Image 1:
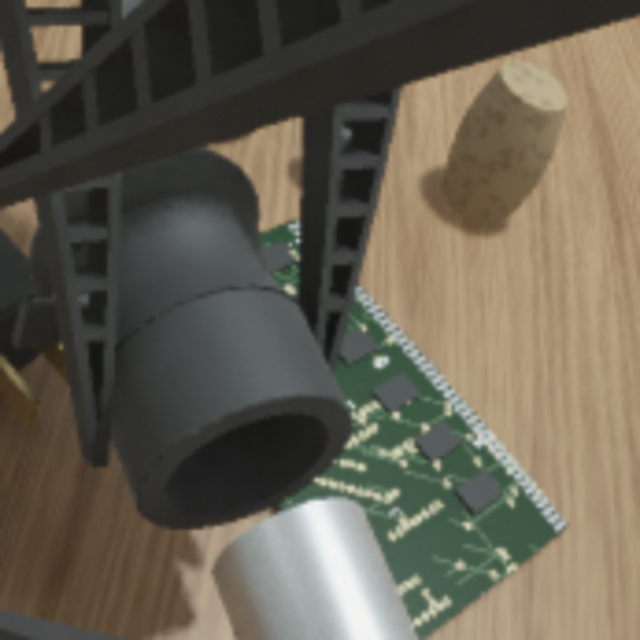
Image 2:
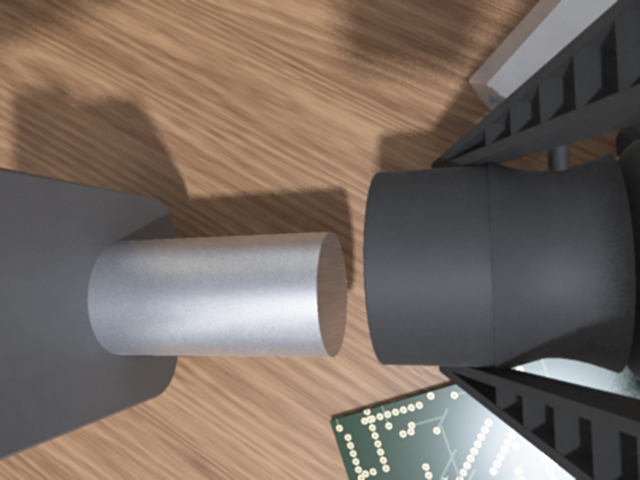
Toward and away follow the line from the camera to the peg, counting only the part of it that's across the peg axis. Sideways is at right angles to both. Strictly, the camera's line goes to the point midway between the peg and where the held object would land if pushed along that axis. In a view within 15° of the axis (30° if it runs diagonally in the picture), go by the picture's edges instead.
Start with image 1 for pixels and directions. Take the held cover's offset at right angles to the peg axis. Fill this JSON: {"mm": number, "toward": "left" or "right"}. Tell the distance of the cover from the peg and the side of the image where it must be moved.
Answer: {"mm": 1.3, "toward": "right"}
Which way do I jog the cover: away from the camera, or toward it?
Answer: away
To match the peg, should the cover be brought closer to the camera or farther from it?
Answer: Farther
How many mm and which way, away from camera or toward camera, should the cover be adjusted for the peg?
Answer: 7.6 mm away from the camera.
